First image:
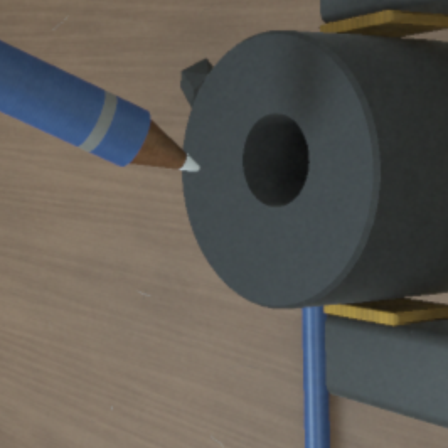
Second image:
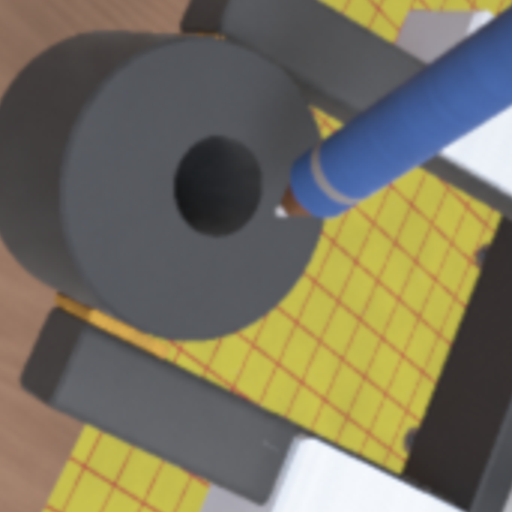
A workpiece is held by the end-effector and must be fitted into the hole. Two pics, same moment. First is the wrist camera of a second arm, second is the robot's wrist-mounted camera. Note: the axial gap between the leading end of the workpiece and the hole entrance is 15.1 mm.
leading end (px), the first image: (197, 168)
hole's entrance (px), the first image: (274, 160)
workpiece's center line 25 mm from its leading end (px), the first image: (41, 95)
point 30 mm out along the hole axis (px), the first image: (101, 162)
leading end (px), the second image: (279, 212)
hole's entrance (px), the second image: (218, 186)
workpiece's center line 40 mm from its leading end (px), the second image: (457, 92)
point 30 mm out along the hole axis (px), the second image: (336, 216)
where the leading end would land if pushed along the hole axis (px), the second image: (223, 197)
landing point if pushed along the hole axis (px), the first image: (281, 167)

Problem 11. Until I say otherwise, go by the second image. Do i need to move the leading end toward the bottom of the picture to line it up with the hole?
no

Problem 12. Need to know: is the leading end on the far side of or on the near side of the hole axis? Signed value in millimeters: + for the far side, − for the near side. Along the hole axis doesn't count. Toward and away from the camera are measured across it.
1.2

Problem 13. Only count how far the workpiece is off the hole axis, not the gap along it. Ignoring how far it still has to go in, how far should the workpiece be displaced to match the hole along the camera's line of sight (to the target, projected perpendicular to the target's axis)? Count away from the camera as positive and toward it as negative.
-1.2 mm

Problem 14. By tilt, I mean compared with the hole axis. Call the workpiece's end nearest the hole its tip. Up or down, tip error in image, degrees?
Down 26°

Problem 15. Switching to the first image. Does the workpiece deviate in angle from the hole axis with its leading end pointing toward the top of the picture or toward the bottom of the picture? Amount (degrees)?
down, 24°
